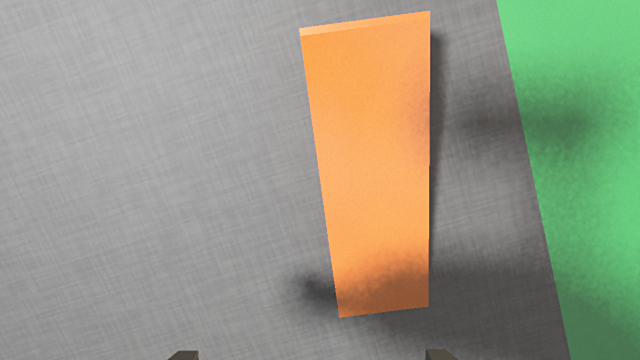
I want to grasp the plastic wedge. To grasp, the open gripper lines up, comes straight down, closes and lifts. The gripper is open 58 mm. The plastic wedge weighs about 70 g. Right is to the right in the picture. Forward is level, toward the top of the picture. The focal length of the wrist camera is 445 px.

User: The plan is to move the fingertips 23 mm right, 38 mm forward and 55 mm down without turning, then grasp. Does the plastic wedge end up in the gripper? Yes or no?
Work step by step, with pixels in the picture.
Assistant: Open fingertips: [293, 165] and [456, 165]
Their height above the table: 11 mm
Way in: clear.
The fingers overlap it by 12 mm from their tips.
Width at the pads: 36 mm
Once gripped, the pads press on it about 10° from head-on.
Weight: about 70 g
Center of mass: [368, 145], 7 mm horizontally from the middle of where it's gripped
The pads can hold that.
Answer: Yes

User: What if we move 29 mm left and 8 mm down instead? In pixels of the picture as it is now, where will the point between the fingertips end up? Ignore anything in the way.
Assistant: [207, 339]

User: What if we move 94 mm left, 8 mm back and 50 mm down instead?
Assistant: [55, 292]

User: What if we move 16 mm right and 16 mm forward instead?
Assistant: [378, 297]
